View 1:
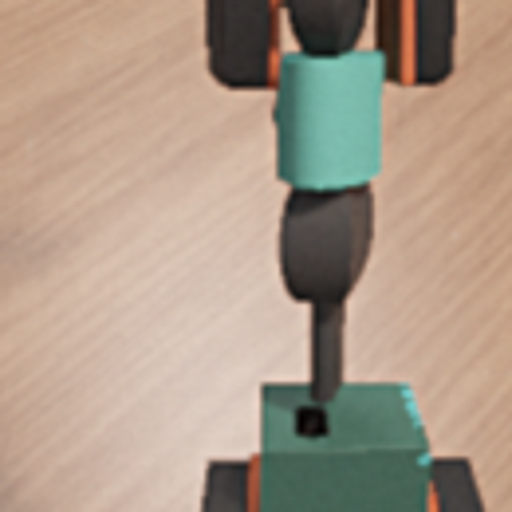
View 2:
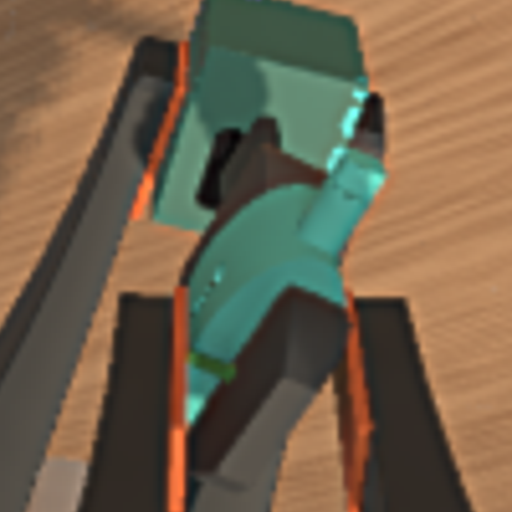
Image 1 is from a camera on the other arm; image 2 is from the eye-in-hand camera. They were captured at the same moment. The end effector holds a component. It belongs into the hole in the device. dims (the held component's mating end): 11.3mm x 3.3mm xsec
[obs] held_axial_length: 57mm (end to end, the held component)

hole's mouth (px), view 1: (311,421)
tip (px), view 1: (326,389)
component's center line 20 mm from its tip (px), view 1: (328,238)
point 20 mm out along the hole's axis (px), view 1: (313,267)
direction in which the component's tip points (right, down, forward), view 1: [0.00, 1.00, 0.06]
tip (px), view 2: (250,150)
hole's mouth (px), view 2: (221,170)
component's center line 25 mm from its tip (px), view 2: (256,258)
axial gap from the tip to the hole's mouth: 2.6 mm
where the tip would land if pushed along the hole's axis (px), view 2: (249,140)
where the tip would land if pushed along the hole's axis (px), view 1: (326,408)
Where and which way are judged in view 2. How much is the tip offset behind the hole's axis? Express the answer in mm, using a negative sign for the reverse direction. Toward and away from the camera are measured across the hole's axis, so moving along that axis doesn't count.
-4.0
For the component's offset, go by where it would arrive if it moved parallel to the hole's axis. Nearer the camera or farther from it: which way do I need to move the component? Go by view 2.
Farther from it.
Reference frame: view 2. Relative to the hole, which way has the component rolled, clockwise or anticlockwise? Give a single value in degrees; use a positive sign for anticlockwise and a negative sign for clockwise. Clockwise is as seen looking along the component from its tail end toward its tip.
-12
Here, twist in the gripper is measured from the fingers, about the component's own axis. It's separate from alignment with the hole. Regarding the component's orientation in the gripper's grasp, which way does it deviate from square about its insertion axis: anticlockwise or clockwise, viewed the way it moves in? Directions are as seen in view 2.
Clockwise
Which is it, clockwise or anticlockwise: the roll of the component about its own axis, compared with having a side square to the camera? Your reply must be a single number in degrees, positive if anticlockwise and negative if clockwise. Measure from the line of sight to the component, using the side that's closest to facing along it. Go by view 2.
-32
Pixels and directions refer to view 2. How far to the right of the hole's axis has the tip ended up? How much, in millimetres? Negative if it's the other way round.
3.6
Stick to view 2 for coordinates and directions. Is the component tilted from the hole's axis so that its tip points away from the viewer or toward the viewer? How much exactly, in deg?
0 degrees
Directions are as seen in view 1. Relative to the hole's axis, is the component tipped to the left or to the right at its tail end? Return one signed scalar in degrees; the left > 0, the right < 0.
0
